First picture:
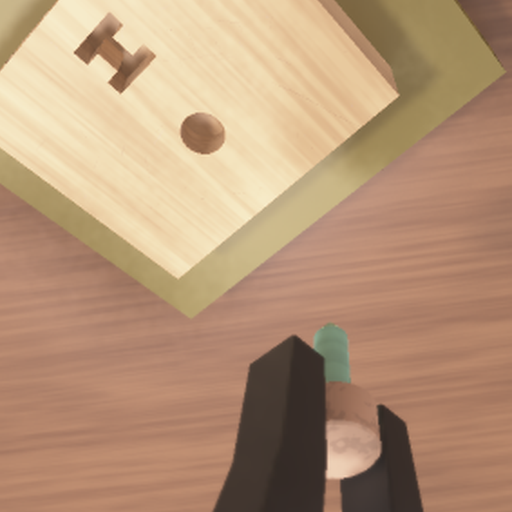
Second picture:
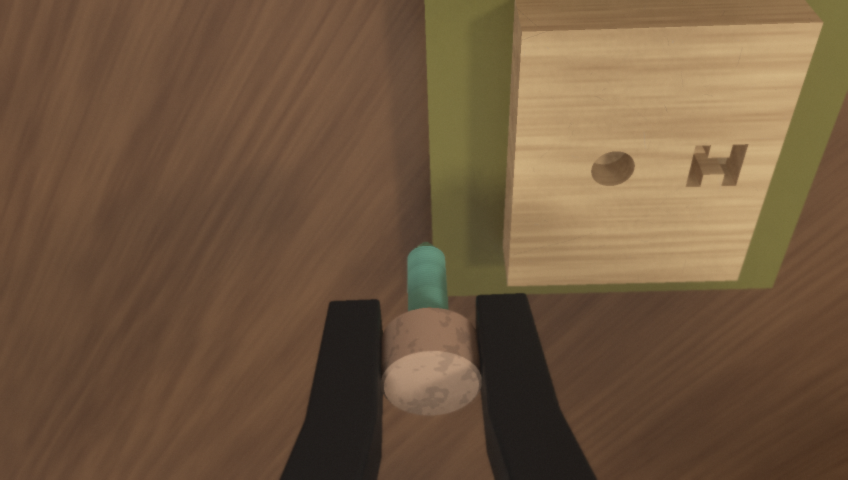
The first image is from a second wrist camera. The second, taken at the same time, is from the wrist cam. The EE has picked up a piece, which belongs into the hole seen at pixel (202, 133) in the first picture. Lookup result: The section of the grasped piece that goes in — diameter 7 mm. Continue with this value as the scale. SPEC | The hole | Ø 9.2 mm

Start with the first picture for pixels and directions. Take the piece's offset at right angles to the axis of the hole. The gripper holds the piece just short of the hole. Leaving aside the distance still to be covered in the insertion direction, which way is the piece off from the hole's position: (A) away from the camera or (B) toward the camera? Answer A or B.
A
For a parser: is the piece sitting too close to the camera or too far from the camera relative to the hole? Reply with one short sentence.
It is too far from the camera.
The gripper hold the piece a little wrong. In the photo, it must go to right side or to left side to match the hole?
Left side
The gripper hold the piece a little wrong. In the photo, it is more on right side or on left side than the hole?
Right side
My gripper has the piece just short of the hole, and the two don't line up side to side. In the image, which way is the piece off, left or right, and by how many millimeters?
Right, 27.4 mm
